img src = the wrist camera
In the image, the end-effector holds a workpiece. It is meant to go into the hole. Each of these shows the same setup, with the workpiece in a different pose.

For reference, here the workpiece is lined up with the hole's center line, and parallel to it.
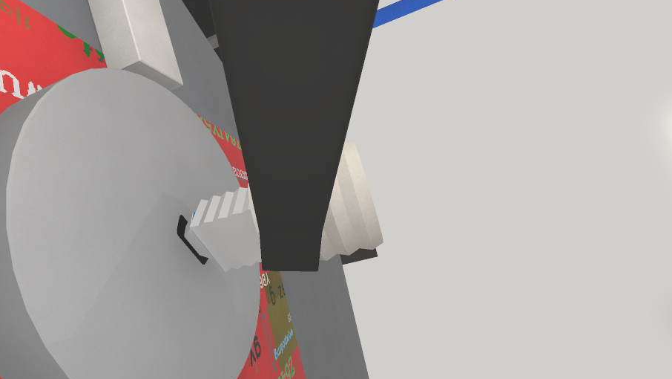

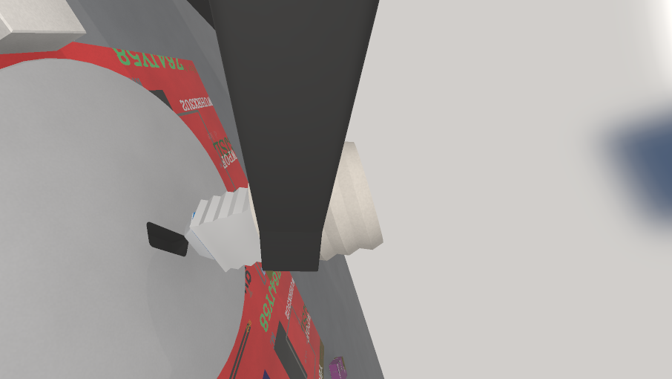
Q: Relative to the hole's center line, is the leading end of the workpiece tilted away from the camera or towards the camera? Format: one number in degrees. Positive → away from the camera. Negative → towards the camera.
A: -1
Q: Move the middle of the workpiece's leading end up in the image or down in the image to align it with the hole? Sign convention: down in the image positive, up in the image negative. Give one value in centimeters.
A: -0.40

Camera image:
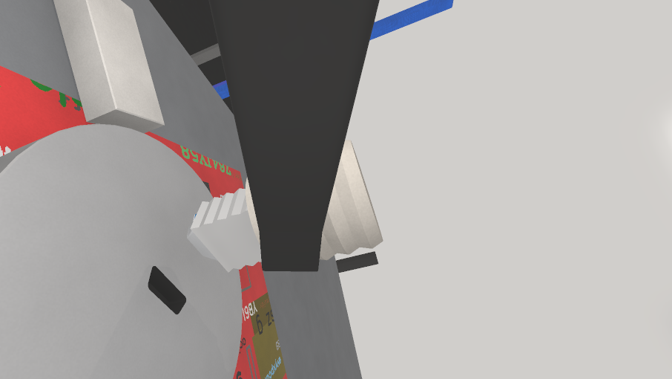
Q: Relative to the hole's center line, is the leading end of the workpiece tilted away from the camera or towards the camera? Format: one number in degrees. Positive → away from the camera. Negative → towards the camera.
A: 3
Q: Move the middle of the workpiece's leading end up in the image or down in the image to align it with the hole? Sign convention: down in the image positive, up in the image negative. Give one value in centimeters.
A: 1.87

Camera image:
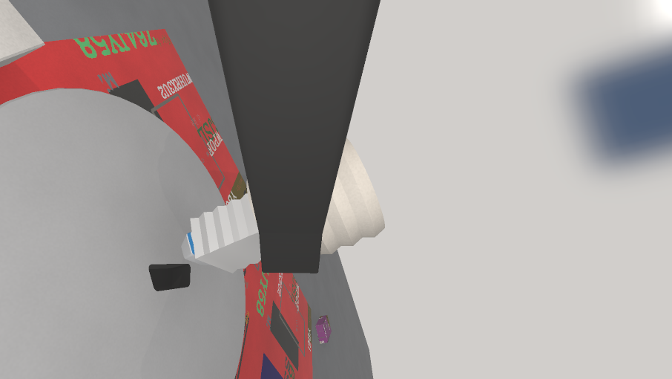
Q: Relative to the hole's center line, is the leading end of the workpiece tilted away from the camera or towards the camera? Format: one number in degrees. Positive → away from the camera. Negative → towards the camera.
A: -4
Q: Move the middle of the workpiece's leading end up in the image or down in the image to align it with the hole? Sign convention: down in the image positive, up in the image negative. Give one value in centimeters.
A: 0.64

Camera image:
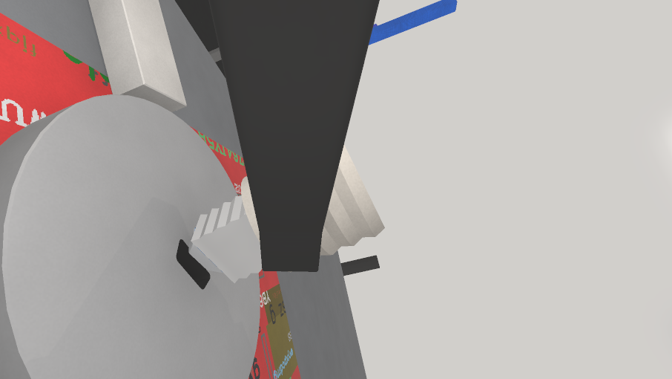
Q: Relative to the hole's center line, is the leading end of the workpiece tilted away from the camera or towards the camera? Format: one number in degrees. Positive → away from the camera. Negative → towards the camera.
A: 3
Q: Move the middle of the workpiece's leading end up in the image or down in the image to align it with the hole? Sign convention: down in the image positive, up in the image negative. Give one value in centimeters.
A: 0.33

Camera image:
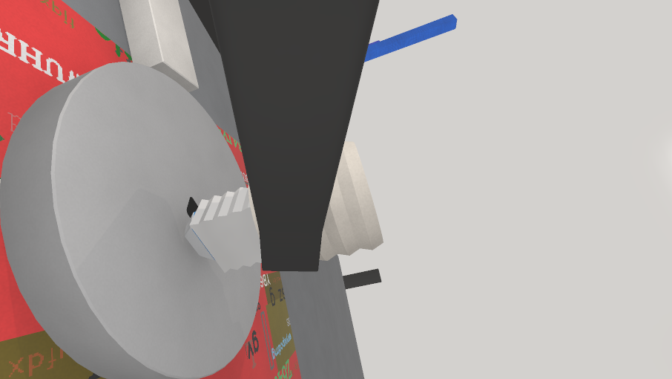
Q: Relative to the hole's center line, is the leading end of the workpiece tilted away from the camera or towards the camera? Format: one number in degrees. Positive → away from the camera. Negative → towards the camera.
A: 0
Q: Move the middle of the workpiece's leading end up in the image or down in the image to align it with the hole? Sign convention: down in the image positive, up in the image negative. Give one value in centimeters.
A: -0.80

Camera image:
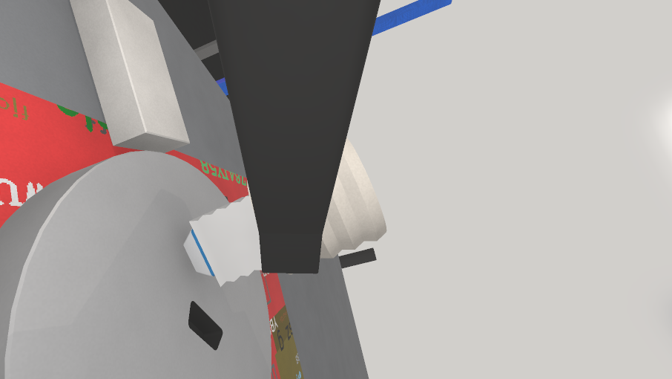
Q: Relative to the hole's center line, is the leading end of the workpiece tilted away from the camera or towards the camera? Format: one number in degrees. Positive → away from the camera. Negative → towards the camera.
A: -3
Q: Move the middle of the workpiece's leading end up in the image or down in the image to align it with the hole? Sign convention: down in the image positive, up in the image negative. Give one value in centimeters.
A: 3.13

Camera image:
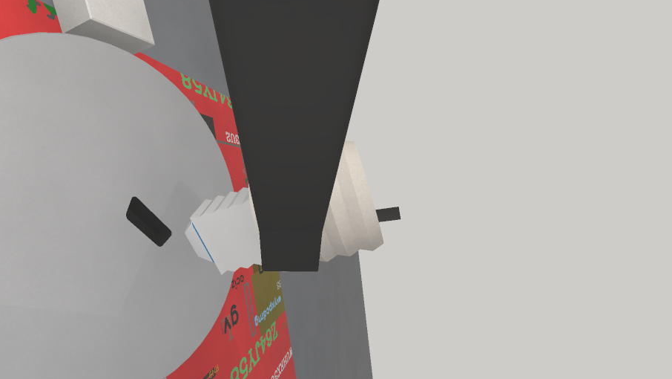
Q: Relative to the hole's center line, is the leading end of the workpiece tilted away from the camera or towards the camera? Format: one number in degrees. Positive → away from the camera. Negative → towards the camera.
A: -7
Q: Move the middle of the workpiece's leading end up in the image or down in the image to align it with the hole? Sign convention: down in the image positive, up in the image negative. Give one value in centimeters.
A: -1.12
